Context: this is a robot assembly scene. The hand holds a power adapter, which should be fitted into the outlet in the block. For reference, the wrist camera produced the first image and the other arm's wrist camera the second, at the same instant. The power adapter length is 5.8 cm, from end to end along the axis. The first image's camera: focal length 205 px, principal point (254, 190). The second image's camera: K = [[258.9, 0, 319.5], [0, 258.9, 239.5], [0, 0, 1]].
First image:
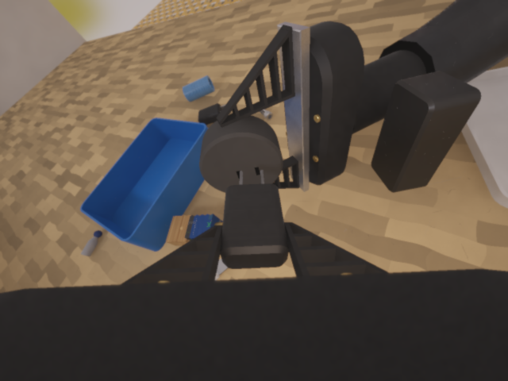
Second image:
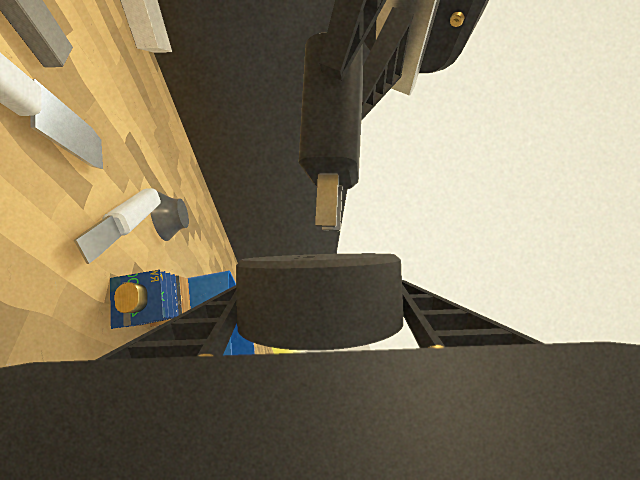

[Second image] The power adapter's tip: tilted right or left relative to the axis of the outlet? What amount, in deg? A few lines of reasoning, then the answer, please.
Tip at (328, 229)
50 mm back along its center line: (336, 83)
If it were straight, that would be at (323, 80)
The difference has a component of 12.7 px right
At about 2.95 px/mm, that's 12.7 / 2.95 = 4.3 mm
Its tail end leans asin(4.3 / 50) = 5° that way, so its tip points left
=> 5° left
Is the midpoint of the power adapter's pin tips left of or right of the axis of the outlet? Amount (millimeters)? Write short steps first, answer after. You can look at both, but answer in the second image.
Tip at (328, 229), outlet at (307, 257)
Gap along the axis ≈ 9.1 mm
Pushed straight in, it lands at (329, 256)
Its miss has a component of 22.5 px right
Scale that way ≈ 2.98 px/mm
Offset = 22.5 / 2.98 = 7.6 mm
=> 7.6 mm right
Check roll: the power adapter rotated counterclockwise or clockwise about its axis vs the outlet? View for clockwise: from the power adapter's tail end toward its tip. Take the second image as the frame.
clockwise
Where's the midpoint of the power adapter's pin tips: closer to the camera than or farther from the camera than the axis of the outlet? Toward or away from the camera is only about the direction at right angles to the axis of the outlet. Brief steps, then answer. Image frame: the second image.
The second image: tip at (328, 229), outlet at (307, 257)
The first image: tip at (251, 173), outlet at (248, 173)
Let g be the gap along the axis, d the offset away from the second image's camera, and s the offset to the right in the second image
s ≈ 7.6 mm
In the second image it looks 9.0 mm out along the axis: 1.0 g + 0.04 d = 9.0
In the first image it looks 1.9 mm across the axis (right is positive): -0.99 d - 0.16 s = 1.9
Solving: g = 9.1 mm, d = -3.1 mm
=> closer
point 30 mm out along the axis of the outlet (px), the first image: (251, 208)
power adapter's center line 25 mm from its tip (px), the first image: (252, 204)
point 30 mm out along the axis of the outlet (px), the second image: (304, 169)
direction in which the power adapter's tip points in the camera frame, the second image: [-0.05, 1.00, -0.06]
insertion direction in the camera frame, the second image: [0.03, 1.00, -0.03]
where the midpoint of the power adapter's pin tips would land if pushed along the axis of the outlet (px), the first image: (250, 164)
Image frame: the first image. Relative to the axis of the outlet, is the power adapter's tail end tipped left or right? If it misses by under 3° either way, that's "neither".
neither
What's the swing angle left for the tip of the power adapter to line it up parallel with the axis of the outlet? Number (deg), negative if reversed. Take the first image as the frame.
2
